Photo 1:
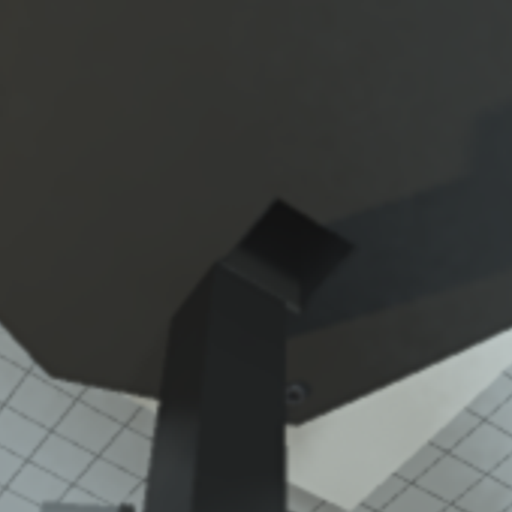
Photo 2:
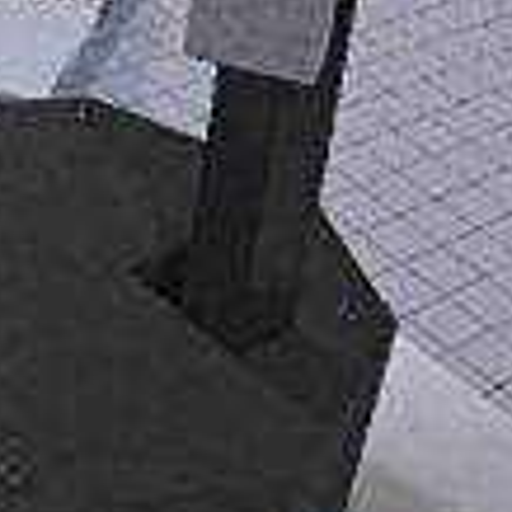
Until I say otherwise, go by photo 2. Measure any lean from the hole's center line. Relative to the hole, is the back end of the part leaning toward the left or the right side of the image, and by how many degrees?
Toward the left side, 2 degrees

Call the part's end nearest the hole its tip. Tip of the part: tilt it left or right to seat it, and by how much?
Left by 2°

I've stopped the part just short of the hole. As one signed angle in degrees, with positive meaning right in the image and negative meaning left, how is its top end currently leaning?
-2°

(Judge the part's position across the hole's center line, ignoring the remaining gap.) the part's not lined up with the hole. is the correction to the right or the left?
to the left

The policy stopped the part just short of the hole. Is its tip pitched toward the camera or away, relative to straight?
Its tip is pitched toward the camera.

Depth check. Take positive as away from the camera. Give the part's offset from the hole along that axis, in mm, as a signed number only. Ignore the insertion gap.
-9.9

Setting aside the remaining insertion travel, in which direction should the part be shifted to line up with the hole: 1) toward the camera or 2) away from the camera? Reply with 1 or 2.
2

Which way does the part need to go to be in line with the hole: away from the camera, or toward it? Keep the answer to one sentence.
It needs to go away from the camera.
